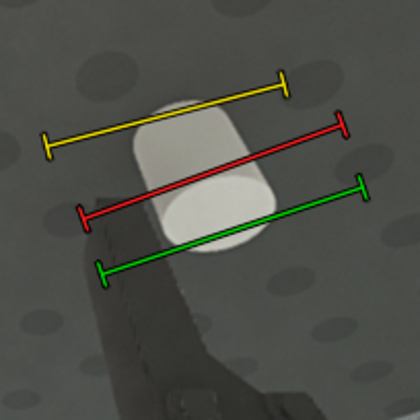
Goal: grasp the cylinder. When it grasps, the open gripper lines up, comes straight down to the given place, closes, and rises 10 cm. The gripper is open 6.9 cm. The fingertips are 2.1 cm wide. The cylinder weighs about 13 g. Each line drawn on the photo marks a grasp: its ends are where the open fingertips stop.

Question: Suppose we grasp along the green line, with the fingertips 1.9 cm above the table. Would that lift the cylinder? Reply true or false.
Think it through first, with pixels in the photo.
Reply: Open fingertips: [101, 274] and [362, 187]
Way in: clear.
The fingers overlap it by 0.9 cm from their tips.
They meet a corner or a slope.
That's too steep for friction to hold.
Answer: false
